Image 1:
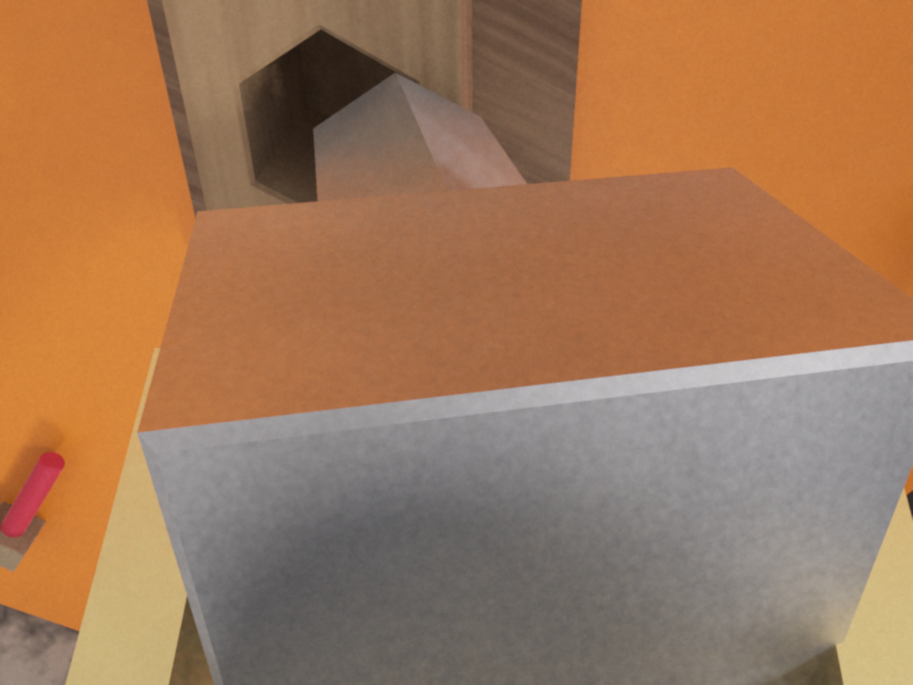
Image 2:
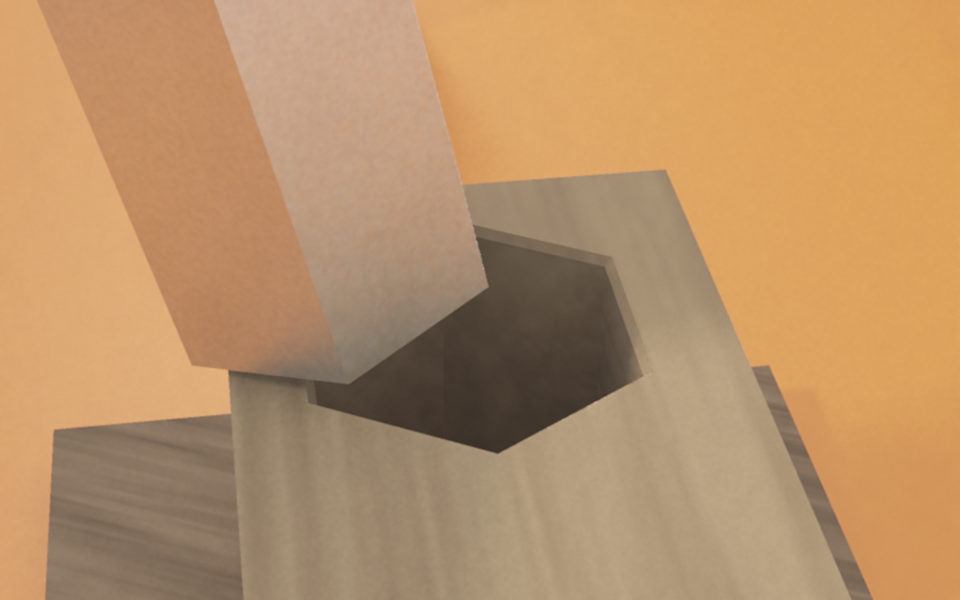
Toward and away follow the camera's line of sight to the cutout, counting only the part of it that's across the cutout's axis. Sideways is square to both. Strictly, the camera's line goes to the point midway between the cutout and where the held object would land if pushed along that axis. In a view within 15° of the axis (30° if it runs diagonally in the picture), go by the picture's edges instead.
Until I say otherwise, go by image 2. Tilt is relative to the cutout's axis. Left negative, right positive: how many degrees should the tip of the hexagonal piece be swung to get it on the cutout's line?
-13°

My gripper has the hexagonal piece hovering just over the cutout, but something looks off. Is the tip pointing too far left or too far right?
Too far right.

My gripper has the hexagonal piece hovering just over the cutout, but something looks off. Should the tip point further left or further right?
Further left.

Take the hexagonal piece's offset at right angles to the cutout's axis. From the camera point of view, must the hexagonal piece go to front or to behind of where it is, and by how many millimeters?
To front, 3.9 mm

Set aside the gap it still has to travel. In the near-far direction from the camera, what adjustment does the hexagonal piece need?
Move it nearer the camera.

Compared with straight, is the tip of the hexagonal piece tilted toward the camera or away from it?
The tip is tilted 3° away from the camera.

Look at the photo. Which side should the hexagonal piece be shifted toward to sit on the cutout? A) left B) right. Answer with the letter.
B
